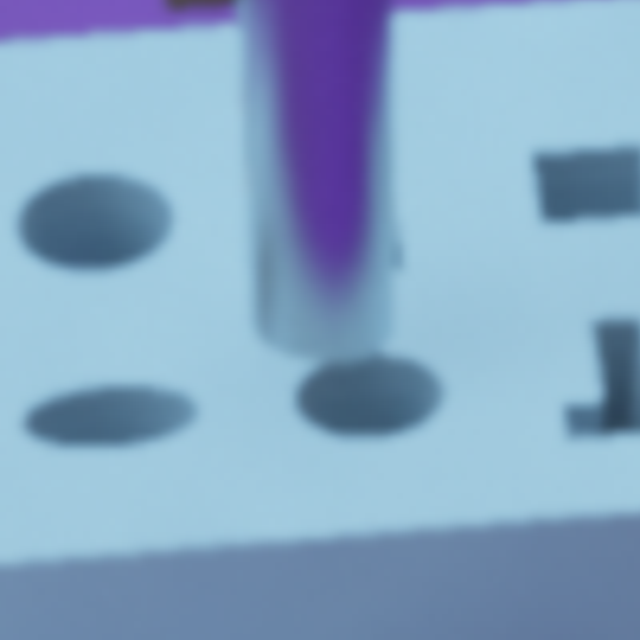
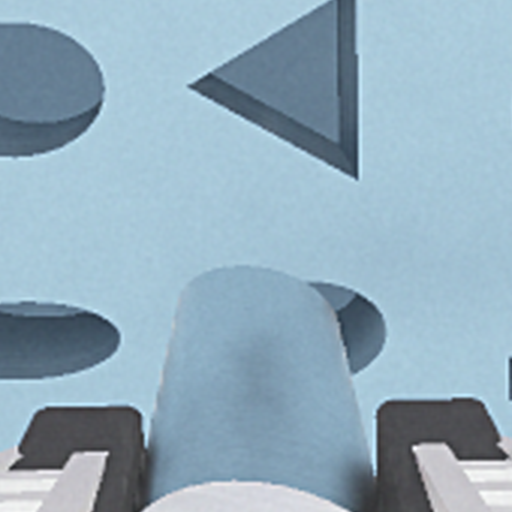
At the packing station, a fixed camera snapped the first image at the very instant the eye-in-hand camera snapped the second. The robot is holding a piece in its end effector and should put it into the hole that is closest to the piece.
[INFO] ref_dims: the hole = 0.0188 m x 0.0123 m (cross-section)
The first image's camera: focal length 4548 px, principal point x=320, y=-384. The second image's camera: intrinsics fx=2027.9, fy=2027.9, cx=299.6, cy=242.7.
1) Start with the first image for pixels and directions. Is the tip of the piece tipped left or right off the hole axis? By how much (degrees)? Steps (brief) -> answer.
Tip at x=322, y=323
50 mm back along its center line: x=317, y=74
If it were straight, that would be at x=328, y=85
The difference has a component of 11.1 px left
At about 8.79 px/mm, that's 11.1 / 8.79 = 1.3 mm
Its back end leans asin(1.3 / 50) = 1° that way, so its tip points right
Answer: 1° right

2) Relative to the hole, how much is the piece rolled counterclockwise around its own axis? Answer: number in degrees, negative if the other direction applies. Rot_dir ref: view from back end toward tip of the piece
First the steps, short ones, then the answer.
Across its tip, its midline runs from x=251, y=315 to x=393, y=330
Matched to the hole, that would run from x=250, y=329 to x=393, y=316
So it's rolled about 13° clockwise
Answer: -13

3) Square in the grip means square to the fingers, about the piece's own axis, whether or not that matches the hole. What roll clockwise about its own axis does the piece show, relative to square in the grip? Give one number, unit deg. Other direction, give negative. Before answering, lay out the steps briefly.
Across its tip, its midline runs from x=251, y=315 to x=393, y=330
Square in the fingers, that would run from x=250, y=329 to x=393, y=316
So it's rolled about 13° clockwise
Answer: 13

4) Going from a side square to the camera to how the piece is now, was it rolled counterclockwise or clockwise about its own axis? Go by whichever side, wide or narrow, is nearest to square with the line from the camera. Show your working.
Across its tip, its midline runs from x=251, y=315 to x=393, y=330
Square to the camera, that would run from x=250, y=324 to x=394, y=321
So it's rolled about 9° clockwise
Answer: Clockwise

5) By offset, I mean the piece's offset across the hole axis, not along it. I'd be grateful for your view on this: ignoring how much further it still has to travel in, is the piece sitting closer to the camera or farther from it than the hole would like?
farther

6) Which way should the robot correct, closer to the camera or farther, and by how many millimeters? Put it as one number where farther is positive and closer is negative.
-3.4 mm

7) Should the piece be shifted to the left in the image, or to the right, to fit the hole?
It should be shifted to the right.

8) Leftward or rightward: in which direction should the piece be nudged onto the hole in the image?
Rightward

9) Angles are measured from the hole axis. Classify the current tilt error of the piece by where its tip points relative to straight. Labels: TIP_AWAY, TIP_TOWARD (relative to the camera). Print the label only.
TIP_TOWARD
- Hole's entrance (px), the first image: x=369, y=396
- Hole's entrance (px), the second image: x=304, y=333
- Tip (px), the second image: x=257, y=318
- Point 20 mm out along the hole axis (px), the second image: x=313, y=374
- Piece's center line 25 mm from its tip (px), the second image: x=258, y=363
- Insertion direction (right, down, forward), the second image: [-0.05, -0.17, 0.98]
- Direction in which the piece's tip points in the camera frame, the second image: [-0.02, -0.14, 0.99]
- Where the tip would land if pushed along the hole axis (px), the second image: x=255, y=299
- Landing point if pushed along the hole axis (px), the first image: x=321, y=370

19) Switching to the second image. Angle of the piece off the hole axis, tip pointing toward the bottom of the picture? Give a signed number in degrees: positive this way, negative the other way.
2

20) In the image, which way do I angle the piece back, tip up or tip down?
Tip up
